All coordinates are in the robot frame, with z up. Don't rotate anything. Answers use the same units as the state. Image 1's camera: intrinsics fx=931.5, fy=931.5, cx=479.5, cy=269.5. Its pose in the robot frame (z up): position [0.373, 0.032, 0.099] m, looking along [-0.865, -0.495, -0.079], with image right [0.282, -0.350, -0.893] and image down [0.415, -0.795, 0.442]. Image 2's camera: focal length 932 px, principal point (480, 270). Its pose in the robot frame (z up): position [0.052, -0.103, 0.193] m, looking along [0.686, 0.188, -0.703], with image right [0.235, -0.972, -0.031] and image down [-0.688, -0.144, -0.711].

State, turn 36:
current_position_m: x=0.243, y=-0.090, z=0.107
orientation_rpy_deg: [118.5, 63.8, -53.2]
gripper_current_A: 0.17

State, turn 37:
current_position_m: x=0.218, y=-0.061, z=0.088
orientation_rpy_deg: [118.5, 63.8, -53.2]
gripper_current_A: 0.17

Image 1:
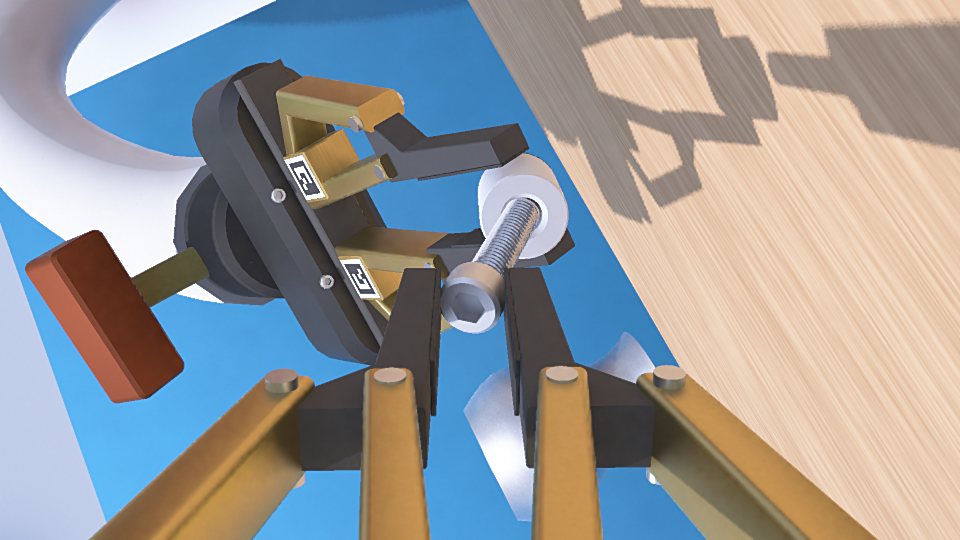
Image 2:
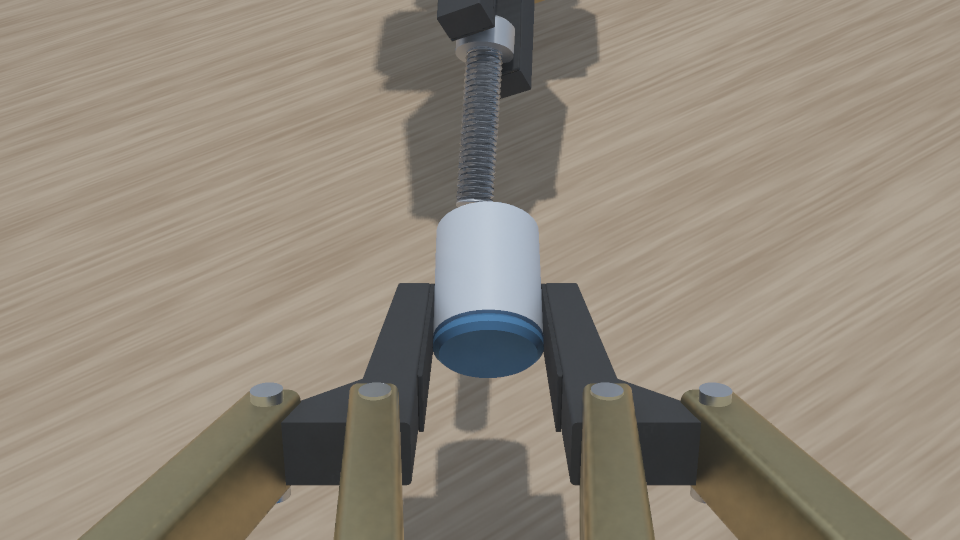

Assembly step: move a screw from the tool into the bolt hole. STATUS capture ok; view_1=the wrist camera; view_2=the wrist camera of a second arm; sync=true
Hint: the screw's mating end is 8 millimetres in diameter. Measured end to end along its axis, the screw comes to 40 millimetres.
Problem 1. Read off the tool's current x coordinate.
0.218 m
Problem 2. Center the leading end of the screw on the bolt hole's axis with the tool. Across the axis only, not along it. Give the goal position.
x=0.219, y=-0.064, z=0.088
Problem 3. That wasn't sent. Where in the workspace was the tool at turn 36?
x=0.243, y=-0.090, z=0.107
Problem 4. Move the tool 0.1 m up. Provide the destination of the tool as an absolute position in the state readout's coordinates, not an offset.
x=0.218, y=-0.061, z=0.188
